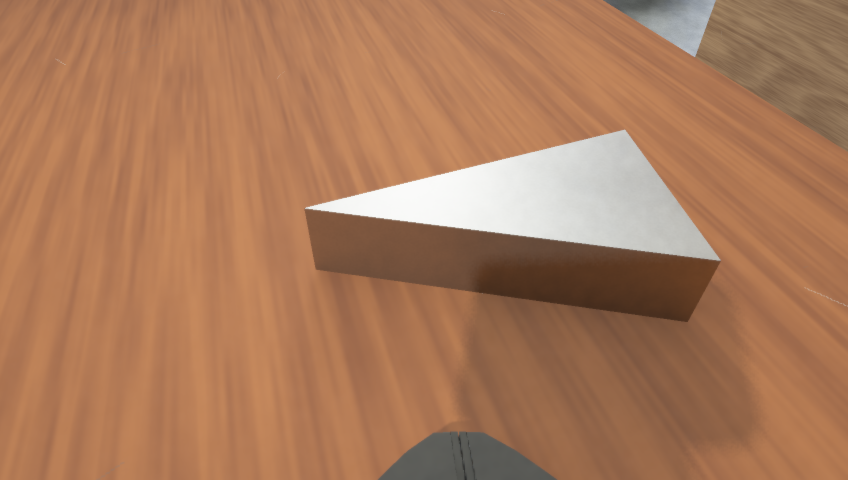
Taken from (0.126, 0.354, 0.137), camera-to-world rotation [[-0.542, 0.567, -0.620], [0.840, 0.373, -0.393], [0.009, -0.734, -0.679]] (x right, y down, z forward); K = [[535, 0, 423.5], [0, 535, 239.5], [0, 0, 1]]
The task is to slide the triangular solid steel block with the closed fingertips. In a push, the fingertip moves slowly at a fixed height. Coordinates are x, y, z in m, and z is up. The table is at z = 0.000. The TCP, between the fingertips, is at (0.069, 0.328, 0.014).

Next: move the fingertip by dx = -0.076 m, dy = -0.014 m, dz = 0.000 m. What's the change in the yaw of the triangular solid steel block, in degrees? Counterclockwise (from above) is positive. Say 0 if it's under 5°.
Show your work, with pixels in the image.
The push goes from (458, 438) to (535, 239).
In the image, it goes mostly up.
The center of mass is at (543, 224).
The push's line passes through the center of mass.
Pushing up, through the center of mass, slides it with almost no turn.
Answer: 0

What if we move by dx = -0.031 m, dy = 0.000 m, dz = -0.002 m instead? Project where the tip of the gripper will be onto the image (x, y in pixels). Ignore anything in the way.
(513, 353)
